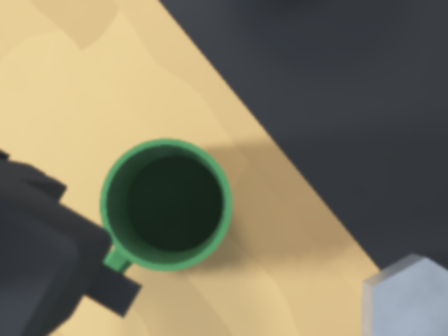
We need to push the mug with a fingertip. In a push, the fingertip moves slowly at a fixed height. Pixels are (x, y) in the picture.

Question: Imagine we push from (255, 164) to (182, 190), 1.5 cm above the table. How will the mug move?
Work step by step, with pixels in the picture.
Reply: In the picture, it goes mostly left.
The center of mass is at (164, 211).
The push's line passes above the center of mass.
Pushing left, above the center of mass, turns it counterclockwise.
Answer: It slides, and turns counterclockwise by about 30° (seen from above).
